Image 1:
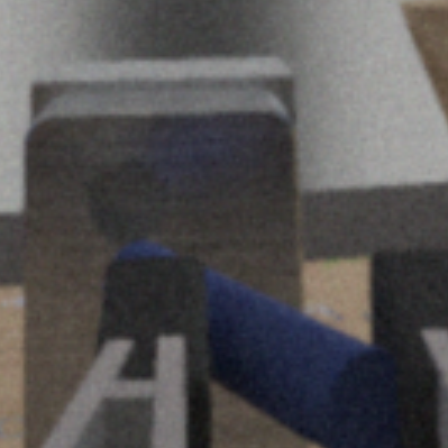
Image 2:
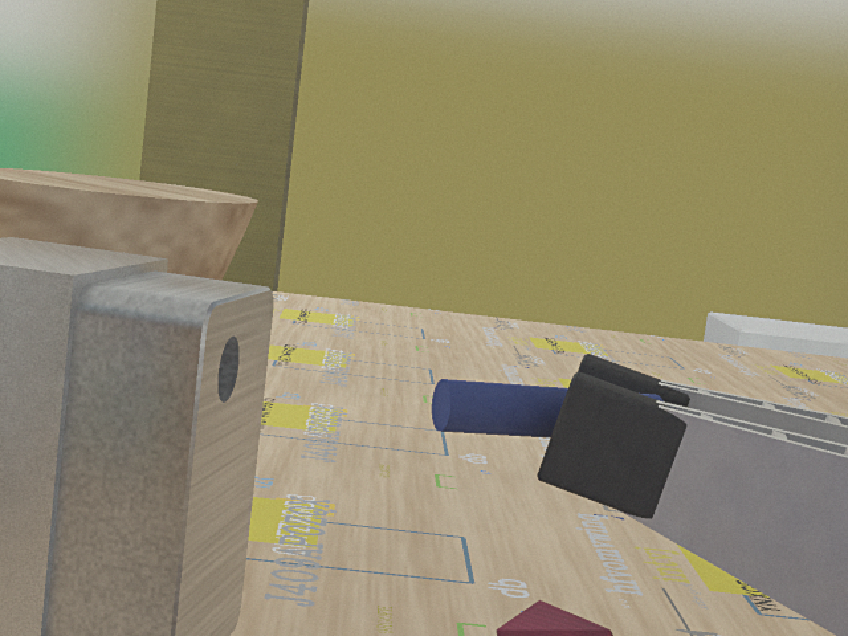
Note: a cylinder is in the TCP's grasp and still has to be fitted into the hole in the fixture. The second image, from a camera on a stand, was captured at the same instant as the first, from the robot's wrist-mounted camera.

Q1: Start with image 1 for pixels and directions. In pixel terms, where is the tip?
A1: (138, 283)
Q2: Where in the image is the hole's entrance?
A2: (126, 201)
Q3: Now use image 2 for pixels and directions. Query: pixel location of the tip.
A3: (440, 405)
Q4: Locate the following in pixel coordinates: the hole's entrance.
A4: (228, 369)
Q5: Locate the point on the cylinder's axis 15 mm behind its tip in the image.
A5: (535, 411)
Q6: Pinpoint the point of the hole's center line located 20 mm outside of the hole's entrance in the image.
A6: (362, 389)
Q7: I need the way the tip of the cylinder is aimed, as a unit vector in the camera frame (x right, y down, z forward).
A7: [-0.93, -0.08, -0.35]
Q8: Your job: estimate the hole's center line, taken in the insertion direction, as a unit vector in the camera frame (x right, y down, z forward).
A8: [-0.98, -0.14, 0.16]
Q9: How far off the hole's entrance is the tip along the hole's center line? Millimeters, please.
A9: 31 mm
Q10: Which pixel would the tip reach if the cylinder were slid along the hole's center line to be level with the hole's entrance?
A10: (233, 373)
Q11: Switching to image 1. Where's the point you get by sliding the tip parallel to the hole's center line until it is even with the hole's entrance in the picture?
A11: (149, 210)
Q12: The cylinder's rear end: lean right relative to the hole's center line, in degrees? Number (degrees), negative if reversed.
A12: +30
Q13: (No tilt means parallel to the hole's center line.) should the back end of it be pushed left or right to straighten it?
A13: left
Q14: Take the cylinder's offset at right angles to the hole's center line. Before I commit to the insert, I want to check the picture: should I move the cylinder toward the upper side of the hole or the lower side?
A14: Move it toward the upper side in the picture.
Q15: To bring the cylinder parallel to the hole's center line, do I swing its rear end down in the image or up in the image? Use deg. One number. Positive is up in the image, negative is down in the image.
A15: 0
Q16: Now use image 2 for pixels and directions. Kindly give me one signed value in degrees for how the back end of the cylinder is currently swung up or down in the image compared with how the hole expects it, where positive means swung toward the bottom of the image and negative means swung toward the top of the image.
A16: -4°
